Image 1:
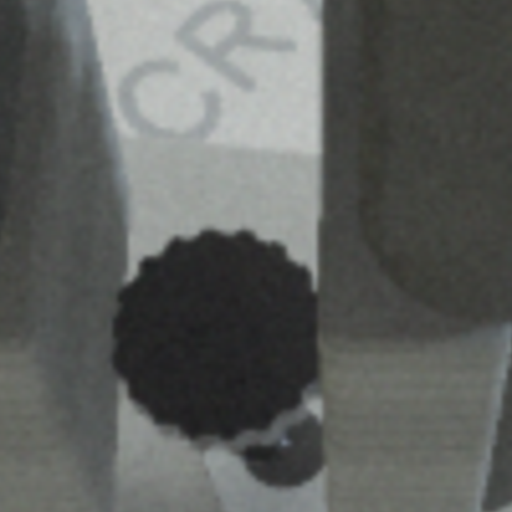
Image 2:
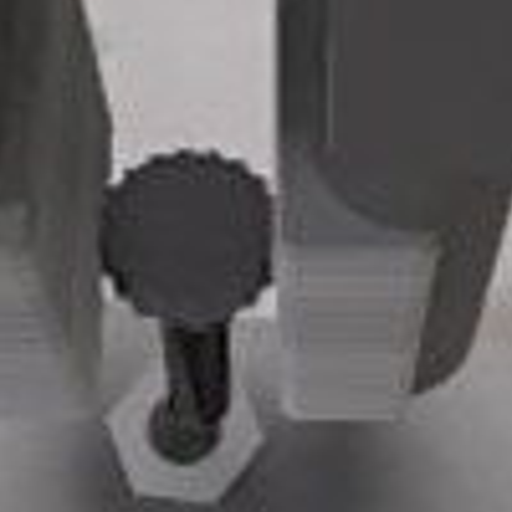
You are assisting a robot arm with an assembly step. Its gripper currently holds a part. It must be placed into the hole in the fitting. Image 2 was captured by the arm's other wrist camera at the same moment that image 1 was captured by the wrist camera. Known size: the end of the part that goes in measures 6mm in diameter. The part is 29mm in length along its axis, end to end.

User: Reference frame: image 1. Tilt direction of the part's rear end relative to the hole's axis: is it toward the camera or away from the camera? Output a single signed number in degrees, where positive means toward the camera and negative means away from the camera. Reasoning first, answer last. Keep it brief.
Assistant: If it were straight, the part would be seen about 22° from end-on
It's seen about 13° from end-on
Its rear end leans 22 - 13 = 9° toward the camera, so its lower end points away from the camera
Final answer: 9
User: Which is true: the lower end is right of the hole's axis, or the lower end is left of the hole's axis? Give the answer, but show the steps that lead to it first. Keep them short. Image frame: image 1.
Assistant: Lower end at [258, 428], hole at [284, 446]
Gap along the axis ≈ 5.4 mm
Pushed straight in, it lands at [261, 452]
Its miss has a component of 23.4 px left
Scale that way ≈ 12.05 px/mm
Offset = 23.4 / 12.05 = 1.9 mm
Final answer: Left
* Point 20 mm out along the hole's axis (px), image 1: [274, 346]
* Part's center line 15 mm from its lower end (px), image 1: [240, 384]
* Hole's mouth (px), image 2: [184, 427]
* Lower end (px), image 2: [200, 403]
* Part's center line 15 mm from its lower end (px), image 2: [195, 319]
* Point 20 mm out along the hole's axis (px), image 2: [166, 354]
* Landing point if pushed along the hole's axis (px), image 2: [204, 422]
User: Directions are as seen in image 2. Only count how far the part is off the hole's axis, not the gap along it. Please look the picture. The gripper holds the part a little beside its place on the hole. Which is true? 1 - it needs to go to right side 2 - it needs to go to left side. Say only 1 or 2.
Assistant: 2
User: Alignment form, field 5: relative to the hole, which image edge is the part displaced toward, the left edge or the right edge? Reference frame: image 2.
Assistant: Right edge
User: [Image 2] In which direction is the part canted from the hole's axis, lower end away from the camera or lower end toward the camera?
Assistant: Toward
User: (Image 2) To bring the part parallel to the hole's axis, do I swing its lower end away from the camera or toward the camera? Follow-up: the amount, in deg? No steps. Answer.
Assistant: Away, 9 degrees
